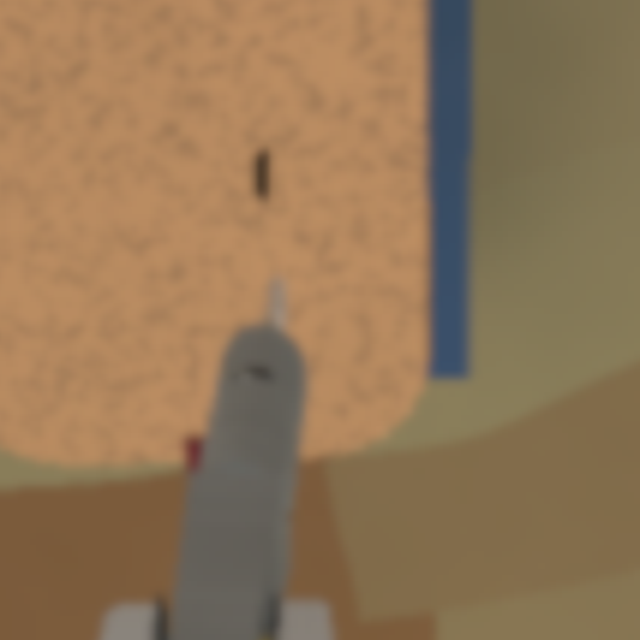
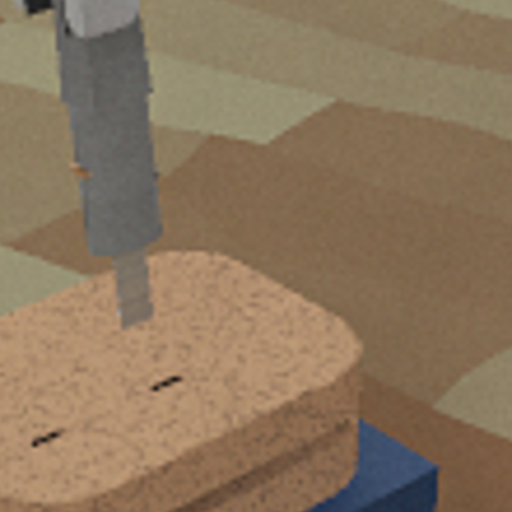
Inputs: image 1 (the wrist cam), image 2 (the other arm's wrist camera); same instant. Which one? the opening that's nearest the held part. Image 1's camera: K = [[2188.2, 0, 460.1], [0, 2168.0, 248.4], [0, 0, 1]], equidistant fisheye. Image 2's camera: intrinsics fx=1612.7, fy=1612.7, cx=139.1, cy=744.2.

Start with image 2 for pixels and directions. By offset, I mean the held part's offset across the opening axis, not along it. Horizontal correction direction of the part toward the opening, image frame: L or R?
R
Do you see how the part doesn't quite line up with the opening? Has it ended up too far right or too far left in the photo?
It's ended up too far left.
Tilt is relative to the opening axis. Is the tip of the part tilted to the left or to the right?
The tip is tilted to the right.
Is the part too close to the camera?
Yes.
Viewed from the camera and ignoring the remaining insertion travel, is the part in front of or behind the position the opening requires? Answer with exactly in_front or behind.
in_front
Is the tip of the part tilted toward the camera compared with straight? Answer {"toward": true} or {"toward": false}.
{"toward": true}
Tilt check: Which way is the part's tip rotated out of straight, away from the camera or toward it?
The tip is rotated 3.8° toward the camera.
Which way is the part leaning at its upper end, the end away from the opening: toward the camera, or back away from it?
Back away from it
